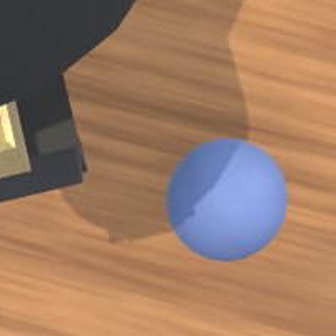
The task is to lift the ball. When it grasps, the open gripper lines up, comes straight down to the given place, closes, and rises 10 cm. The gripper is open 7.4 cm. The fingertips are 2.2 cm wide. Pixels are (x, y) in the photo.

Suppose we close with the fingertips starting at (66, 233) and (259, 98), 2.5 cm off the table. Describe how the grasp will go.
It slips out as the fingers close.
